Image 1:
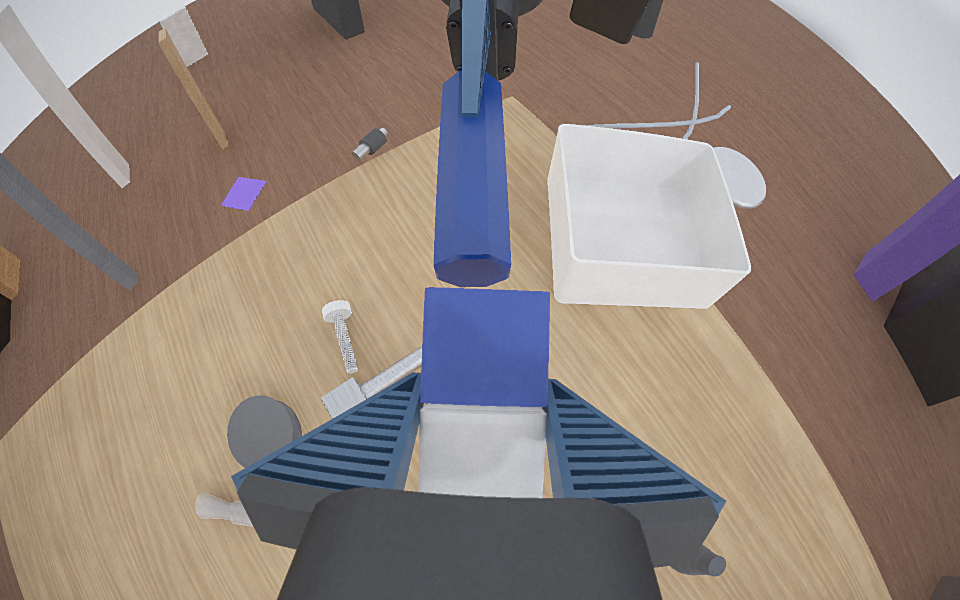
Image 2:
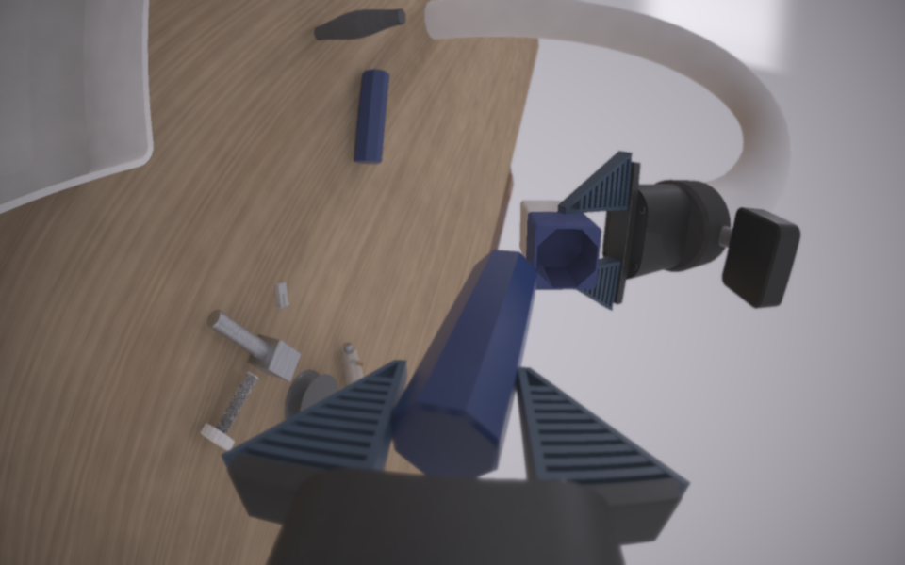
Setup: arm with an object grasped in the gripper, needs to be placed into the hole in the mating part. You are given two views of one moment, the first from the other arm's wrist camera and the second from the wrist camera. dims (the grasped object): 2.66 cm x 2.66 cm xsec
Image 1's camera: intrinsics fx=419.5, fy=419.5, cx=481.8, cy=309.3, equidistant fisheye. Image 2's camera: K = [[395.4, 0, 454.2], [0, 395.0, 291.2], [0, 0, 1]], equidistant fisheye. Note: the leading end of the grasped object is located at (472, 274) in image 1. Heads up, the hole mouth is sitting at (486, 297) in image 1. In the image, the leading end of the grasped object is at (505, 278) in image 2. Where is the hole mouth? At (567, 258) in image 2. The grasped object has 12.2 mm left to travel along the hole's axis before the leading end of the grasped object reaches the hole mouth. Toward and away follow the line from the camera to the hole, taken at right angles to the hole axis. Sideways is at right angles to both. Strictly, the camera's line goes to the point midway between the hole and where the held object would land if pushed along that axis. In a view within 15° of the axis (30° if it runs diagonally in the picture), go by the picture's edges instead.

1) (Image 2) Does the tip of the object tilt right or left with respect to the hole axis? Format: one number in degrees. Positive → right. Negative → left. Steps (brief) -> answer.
Tip at (505, 278)
50 mm back along its center line: (482, 343)
If it were straight, that would be at (516, 339)
The difference has a component of 34.0 px left
At about 3.11 px/mm, that's 34.0 / 3.11 = 10.9 mm
Its tail end leans asin(10.9 / 50) = 13° that way, so its tip points right
So: +13
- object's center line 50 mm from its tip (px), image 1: (472, 162)
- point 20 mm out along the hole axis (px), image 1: (488, 228)
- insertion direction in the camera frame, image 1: [-0.03, 0.99, -0.11]
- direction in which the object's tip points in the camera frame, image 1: [0.01, 0.95, -0.32]
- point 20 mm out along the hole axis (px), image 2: (577, 275)
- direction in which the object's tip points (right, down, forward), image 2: [0.26, -0.45, 0.86]
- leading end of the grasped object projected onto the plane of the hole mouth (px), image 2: (503, 268)
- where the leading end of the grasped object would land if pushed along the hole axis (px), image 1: (471, 308)
